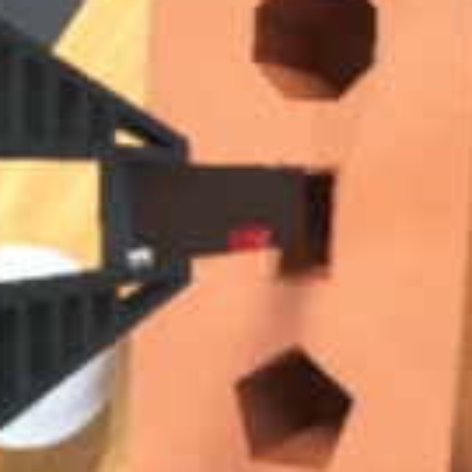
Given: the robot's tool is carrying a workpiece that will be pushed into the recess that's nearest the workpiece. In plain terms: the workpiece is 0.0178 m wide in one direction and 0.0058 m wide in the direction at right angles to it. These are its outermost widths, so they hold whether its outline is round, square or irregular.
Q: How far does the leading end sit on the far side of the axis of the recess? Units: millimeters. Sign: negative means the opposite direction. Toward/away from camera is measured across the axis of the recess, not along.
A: -0.6
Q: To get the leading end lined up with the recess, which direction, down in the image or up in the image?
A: Down
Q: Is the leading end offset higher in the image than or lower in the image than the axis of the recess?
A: Higher
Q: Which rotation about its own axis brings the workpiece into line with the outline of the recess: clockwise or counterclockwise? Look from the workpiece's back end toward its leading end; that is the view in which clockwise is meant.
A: Clockwise
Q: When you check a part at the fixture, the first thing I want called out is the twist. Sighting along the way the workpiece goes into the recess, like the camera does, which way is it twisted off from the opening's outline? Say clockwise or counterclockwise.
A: counterclockwise
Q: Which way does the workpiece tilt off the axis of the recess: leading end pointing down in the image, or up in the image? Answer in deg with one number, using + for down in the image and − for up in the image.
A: 0
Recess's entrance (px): (303, 225)
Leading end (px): (293, 205)
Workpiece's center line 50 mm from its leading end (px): (197, 210)
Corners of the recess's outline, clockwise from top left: (281, 170), (332, 174), (326, 280), (275, 275)
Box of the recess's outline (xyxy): [275, 170, 332, 280]
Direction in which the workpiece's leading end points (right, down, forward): [0.46, -0.05, 0.89]
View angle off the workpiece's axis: 22°
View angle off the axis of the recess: 21°
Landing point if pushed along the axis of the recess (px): (304, 204)
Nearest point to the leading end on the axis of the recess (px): (292, 226)
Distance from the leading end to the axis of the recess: 4.9 mm
